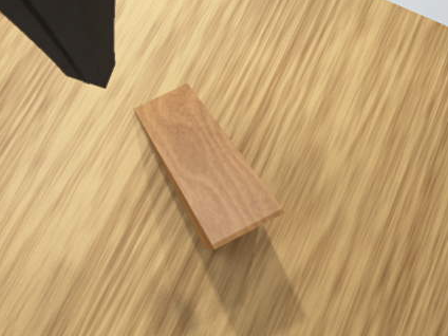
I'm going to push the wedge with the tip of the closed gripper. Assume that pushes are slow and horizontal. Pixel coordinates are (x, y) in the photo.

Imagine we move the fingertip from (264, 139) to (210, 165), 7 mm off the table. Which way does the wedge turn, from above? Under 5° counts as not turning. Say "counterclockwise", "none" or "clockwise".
counterclockwise
